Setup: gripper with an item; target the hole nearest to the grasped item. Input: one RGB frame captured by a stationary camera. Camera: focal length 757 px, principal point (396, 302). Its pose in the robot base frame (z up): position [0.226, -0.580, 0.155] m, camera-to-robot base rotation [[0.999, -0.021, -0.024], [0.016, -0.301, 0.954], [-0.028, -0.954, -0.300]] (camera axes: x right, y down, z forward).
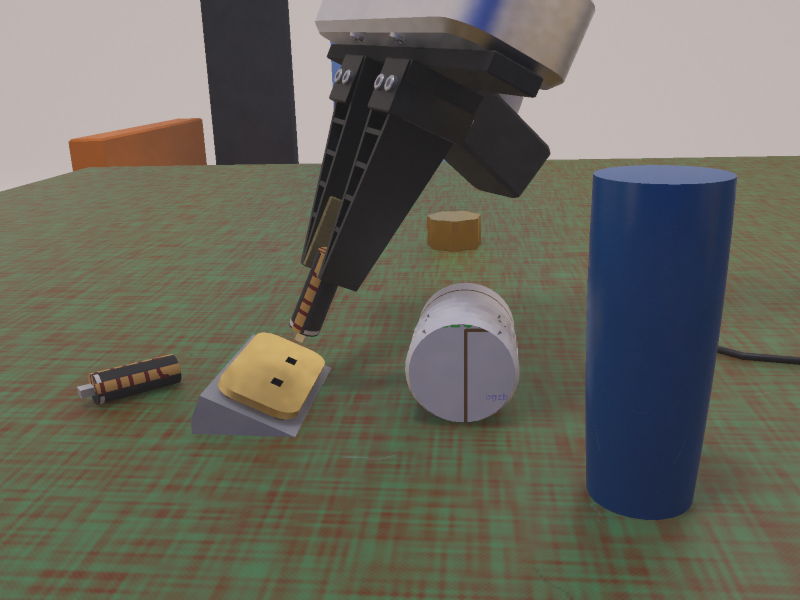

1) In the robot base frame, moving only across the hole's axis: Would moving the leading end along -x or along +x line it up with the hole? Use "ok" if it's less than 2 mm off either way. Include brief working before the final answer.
Move right ≈ 0.1 mm, along [0.91, 0.00, -0.41]
Move farther from the camera ≈ 0.0 mm, along [0.02, 1.00, 0.04]
x: 0.1 × 0.91 + 0.0 × 0.02 = 0.1 mm
Final answer: ok
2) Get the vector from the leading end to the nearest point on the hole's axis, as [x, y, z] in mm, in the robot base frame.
[0.1, 0.0, 0.0]
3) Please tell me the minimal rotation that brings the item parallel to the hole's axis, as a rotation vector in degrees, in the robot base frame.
[0, 0, 0]
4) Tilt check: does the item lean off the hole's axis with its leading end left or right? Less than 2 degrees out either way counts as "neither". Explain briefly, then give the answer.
Leading end at (299, 339)
20 mm back along its center line: (318, 291)
If it were straight, that would be at (318, 291)
The difference has a component of 0.0 px left
At about 2.83 px/mm, that's 0.0 / 2.83 = 0.0 mm
Its back end leans asin(0.0 / 20) = 0° that way
Final answer: neither
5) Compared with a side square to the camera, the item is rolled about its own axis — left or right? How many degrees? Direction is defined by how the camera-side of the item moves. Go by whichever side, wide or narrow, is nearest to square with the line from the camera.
Hard to tell from this view: somewhere between 19 degrees left and 19 degrees right. I'd look again from closer, or from another side.
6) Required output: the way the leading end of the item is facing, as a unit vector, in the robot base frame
[-0.41, 0.04, -0.91]
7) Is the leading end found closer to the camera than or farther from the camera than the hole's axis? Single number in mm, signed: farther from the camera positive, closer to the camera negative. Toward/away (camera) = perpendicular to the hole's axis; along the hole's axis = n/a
0.0
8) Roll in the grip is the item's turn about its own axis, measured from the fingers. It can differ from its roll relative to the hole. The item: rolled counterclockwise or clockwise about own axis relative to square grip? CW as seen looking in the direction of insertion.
Clockwise
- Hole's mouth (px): (291, 360)
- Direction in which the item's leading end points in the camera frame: [-0.38, 0.87, 0.32]
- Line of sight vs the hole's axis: 64 degrees
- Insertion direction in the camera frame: [-0.38, 0.87, 0.32]
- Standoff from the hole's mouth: 9.3 mm
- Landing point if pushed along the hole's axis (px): (291, 360)
